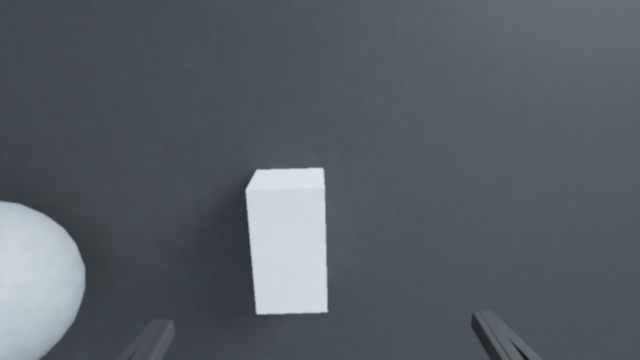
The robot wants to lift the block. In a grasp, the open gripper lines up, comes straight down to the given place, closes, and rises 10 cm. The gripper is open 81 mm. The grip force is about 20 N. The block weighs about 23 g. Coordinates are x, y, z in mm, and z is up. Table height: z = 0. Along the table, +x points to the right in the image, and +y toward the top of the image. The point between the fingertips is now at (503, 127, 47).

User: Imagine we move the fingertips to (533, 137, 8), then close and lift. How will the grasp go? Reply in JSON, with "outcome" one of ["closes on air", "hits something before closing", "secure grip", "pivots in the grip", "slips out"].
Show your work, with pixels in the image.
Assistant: Open fingertips: (293, 231) and (515, 225)
Their height above the table: 8 mm
Way in: a finger hits the block at (286, 256).
Answer: {"outcome": "hits something before closing"}

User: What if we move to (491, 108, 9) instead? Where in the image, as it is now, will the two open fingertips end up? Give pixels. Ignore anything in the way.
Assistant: (184, 301) and (395, 296)

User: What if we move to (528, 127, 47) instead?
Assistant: (267, 325) and (562, 317)
